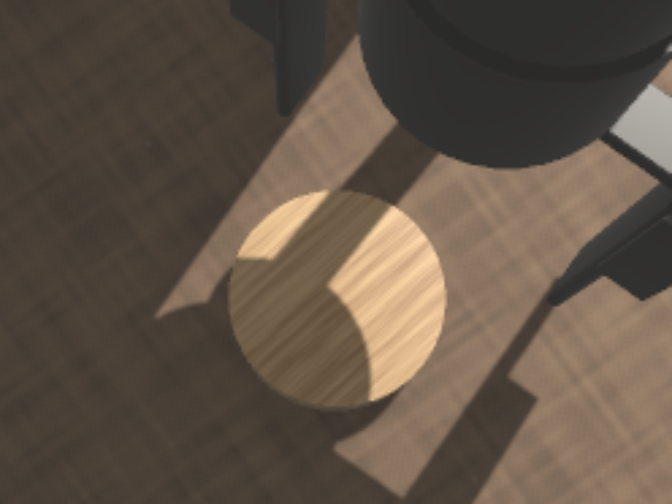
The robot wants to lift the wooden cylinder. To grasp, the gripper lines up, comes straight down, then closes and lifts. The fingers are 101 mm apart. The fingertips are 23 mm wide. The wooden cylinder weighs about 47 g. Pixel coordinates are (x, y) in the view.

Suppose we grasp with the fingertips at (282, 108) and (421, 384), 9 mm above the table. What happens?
It's held firmly, and lifts cleanly.
